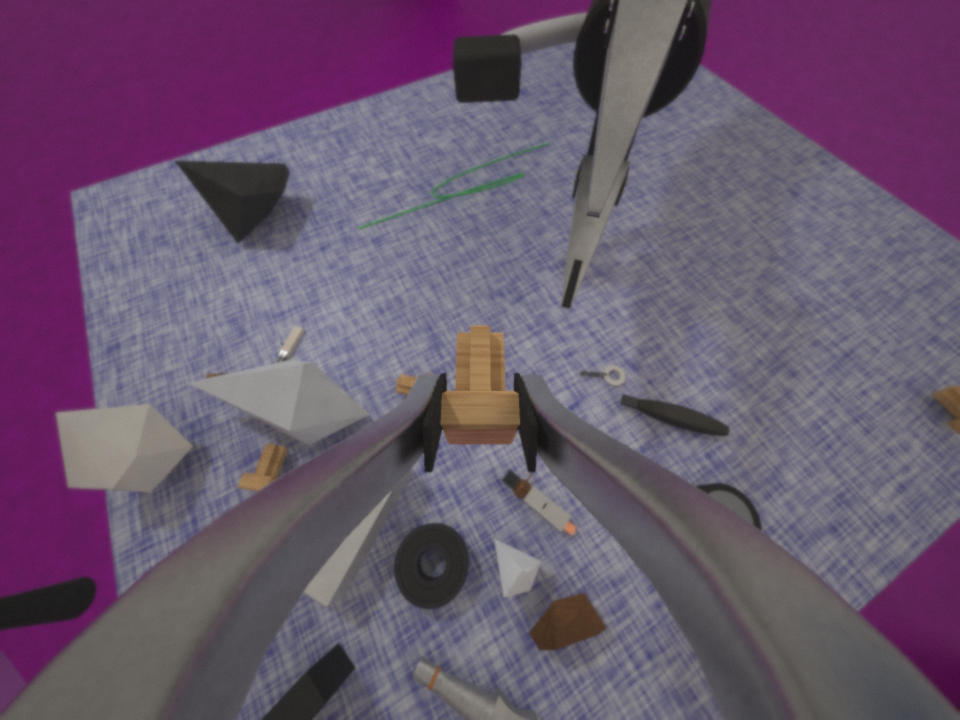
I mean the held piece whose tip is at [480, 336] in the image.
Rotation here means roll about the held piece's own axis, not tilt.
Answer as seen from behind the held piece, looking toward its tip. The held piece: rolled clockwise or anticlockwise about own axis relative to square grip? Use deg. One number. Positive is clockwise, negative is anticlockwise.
0

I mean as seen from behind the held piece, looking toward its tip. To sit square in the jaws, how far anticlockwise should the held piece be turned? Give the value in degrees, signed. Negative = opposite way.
0
